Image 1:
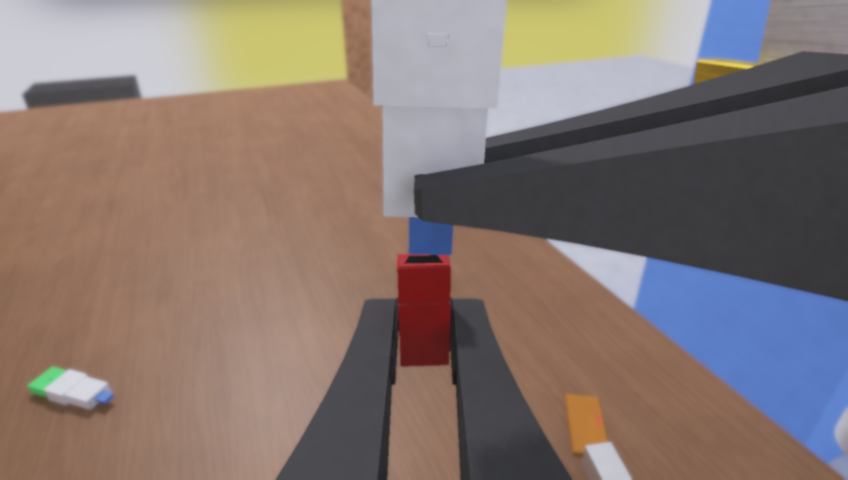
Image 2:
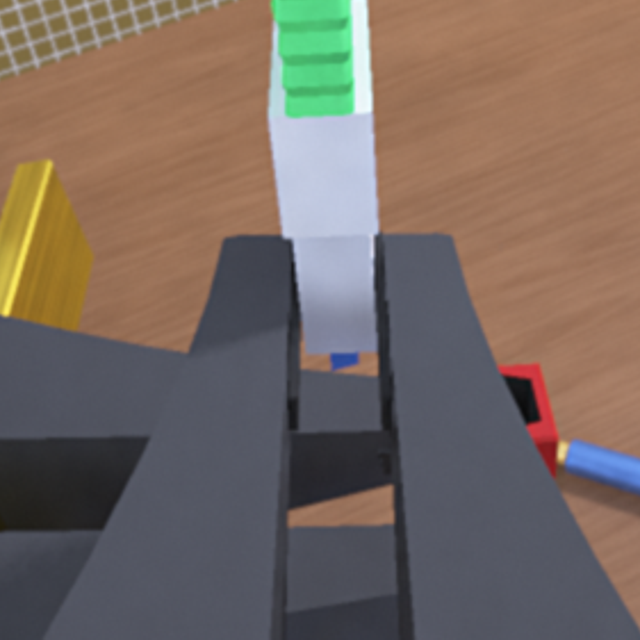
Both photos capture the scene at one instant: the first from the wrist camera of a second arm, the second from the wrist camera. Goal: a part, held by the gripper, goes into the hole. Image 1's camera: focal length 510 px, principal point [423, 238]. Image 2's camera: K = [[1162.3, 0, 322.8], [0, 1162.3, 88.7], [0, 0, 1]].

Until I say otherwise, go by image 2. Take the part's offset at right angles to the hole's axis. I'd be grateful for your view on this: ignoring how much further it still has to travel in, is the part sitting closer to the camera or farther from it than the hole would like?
closer
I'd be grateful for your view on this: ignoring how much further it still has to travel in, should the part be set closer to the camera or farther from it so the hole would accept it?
farther
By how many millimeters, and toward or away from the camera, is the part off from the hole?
2.9 mm toward the camera.
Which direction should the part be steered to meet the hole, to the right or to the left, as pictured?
It should be steered to the right.
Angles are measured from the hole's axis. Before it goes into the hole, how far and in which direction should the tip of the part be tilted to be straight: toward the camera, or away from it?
2° toward the camera
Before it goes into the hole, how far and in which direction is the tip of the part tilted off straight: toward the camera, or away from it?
2° away from the camera
